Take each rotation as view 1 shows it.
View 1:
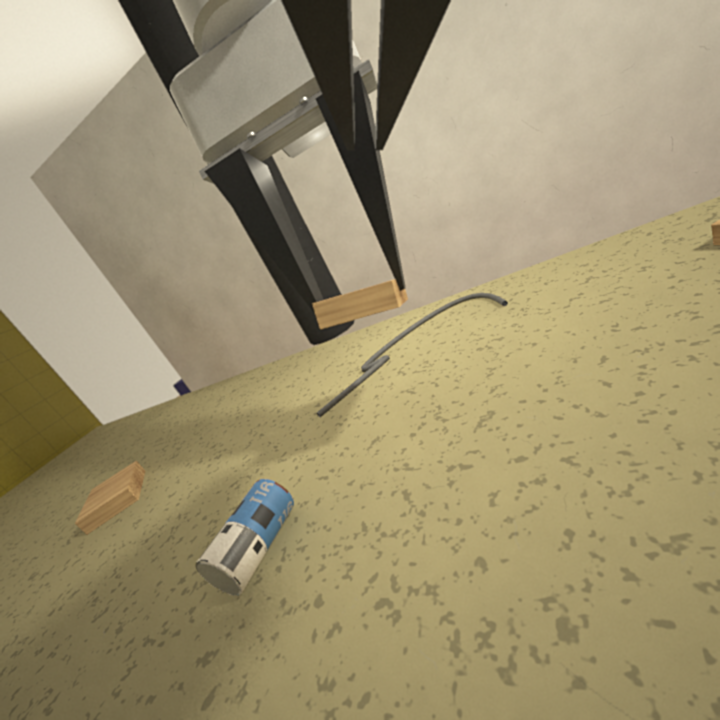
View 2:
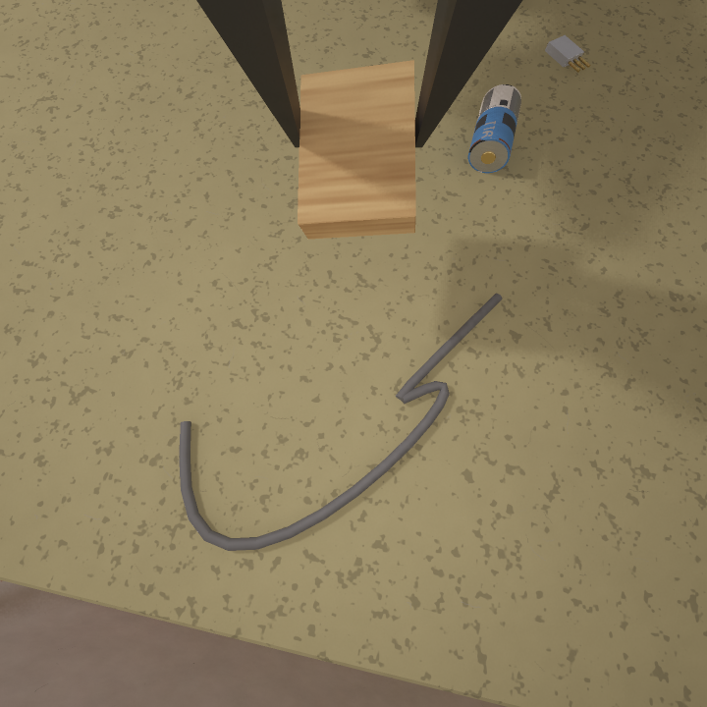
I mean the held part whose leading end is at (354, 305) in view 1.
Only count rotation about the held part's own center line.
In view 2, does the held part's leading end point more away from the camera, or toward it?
Away
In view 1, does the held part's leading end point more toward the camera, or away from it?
Toward
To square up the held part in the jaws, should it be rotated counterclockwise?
Yes
